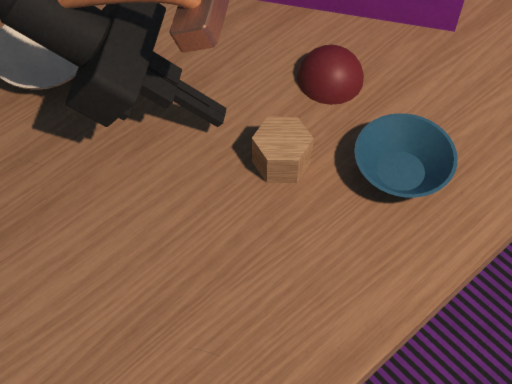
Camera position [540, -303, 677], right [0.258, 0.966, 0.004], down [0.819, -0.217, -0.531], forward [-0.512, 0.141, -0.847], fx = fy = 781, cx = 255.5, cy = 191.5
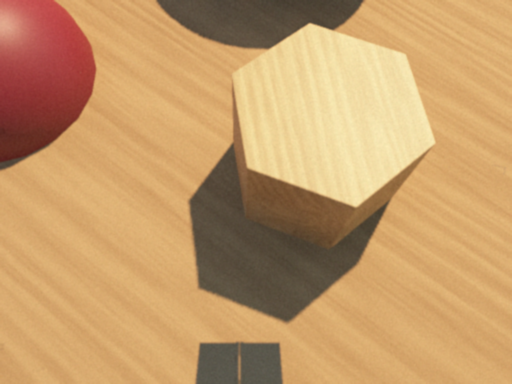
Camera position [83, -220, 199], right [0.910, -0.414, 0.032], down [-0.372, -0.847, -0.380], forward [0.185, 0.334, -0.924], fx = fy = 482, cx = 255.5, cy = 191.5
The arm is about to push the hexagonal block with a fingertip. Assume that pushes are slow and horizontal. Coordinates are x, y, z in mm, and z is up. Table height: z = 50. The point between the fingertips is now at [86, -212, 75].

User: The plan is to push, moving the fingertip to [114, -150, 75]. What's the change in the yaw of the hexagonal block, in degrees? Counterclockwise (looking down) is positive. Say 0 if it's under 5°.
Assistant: -37

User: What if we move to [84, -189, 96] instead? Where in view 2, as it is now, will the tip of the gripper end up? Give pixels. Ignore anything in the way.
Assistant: [188, 249]

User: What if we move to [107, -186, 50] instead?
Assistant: [266, 251]

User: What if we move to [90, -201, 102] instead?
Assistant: [234, 284]
